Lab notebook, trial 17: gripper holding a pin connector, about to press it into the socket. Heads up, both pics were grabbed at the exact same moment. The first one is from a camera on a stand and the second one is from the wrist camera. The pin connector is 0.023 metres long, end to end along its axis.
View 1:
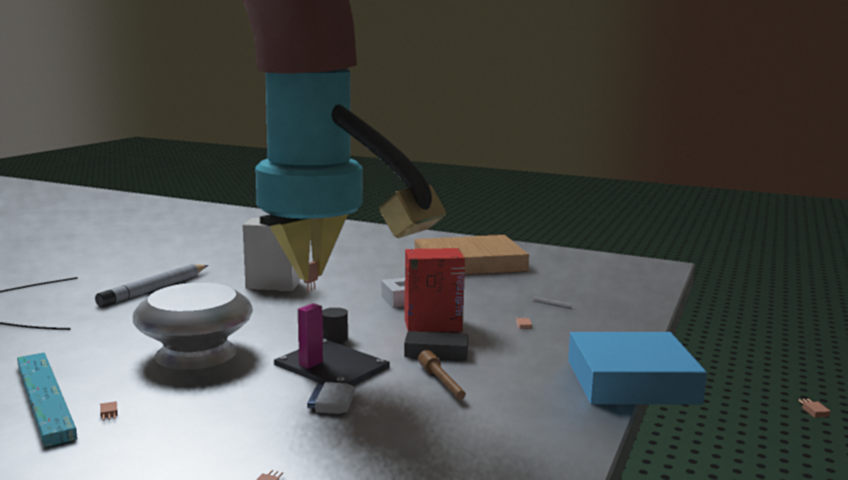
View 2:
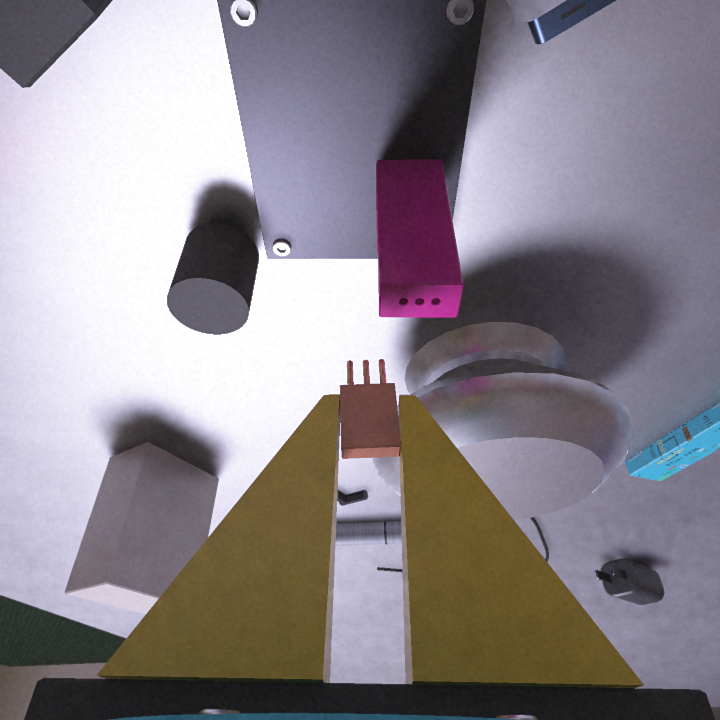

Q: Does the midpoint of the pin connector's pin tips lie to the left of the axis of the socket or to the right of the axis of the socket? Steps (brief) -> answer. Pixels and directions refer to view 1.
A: Tip at [311, 290], socket at [309, 307]
Gap along the axis ≈ 8.5 mm
Pushed straight in, it lands at [311, 300]
Its miss has a component of 2.0 px to the right
Scale that way ≈ 1.28 px/mm
Offset = 2.0 / 1.28 = 1.6 mm
Answer: right
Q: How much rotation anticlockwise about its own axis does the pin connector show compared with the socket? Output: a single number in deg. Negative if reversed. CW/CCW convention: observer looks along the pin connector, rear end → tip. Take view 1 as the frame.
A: 0
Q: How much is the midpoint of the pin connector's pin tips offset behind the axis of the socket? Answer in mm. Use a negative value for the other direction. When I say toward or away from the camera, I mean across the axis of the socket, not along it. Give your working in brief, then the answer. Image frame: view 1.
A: View 1: tip at [311, 290], socket at [309, 307]
View 2: tip at [365, 361], socket at [419, 301]
Let g be the gap along the axis, d the offset away from view 1's camera, and s the offset to the right in view 1
s ≈ 1.6 mm
In view 1 it looks 13.2 mm out along the axis: 0.94 g + 0.34 d = 13.2
In view 2 it looks -13.0 mm across the axis (right is positive): -0.79 d - 0.61 s = -13.0
Solving: g = 8.5 mm, d = 15.2 mm
Answer: +15.2
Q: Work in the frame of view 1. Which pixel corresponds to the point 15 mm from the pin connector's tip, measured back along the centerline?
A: [310, 272]
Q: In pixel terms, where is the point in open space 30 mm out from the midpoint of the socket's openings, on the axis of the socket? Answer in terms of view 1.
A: [309, 270]
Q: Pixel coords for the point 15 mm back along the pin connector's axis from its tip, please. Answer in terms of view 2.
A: [369, 419]
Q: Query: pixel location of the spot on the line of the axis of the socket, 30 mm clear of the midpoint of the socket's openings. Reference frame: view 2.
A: [430, 420]
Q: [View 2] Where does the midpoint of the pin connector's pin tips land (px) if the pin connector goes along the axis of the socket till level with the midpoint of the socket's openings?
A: [365, 332]
